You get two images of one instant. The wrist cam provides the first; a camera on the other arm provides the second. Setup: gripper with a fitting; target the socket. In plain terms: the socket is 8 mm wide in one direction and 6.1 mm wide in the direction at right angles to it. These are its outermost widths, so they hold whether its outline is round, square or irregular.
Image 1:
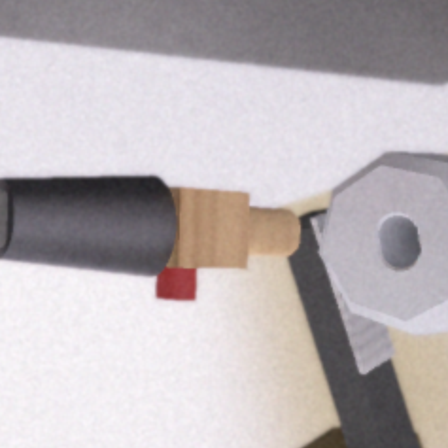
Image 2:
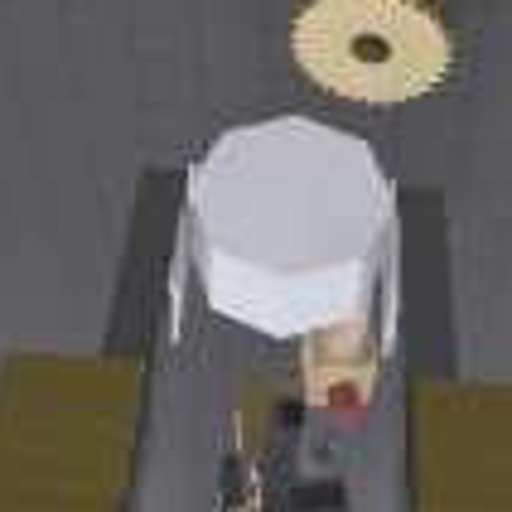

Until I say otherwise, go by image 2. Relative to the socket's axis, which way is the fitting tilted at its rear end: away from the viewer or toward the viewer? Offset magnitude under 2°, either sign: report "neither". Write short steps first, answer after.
Tip at [353, 289]
50 mm back along its center line: [323, 423]
If it were straight, that would be at [331, 435]
The difference has a component of 11.1 px away from the viewer
At about 4.67 px/mm, that's 11.1 / 4.67 = 2.4 mm
Its rear end leans asin(2.4 / 50) = 3° that way, so its tip points toward the viewer
So: Away
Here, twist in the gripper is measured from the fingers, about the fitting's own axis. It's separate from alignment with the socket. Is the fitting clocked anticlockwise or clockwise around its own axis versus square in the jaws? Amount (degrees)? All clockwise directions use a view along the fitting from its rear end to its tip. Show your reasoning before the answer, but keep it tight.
Across its tip, its midline runs from [335, 290] to [371, 288]
Square in the fingers, that would run from [335, 290] to [371, 288]
So it's rolled about 0°
So: 0°
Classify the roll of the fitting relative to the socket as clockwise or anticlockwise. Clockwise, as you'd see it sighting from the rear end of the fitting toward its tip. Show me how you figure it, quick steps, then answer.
Across its tip, its midline runs from [335, 290] to [371, 288]
Matched to the socket, that would run from [335, 288] to [371, 291]
So it's rolled about 9° clockwise
So: Clockwise
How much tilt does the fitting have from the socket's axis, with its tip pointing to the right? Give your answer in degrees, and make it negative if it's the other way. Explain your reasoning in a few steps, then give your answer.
Tip at [353, 289]
50 mm back along its center line: [323, 423]
If it were straight, that would be at [331, 435]
The difference has a component of 8.8 px to the left
At about 5.28 px/mm, that's 8.8 / 5.28 = 1.7 mm
Its rear end leans asin(1.7 / 50) = 2° that way, so its tip points to the right
So: +2
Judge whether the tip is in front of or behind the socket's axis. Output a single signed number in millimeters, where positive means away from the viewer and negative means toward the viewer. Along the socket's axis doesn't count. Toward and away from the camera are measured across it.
+3.7
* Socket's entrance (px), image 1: [397, 241]
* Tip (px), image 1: [284, 232]
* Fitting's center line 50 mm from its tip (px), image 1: [39, 220]
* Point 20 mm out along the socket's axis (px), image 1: [313, 245]
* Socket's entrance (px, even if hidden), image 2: [281, 262]
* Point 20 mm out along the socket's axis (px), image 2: [277, 333]
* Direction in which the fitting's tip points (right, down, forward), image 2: [0.12, -0.53, -0.84]
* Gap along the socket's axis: 10.5 mm
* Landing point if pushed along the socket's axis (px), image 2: [359, 250]
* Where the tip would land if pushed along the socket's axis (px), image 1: [327, 231]
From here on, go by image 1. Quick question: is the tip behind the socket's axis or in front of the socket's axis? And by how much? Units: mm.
Behind, 11.5 mm
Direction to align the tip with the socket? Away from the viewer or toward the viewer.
Toward
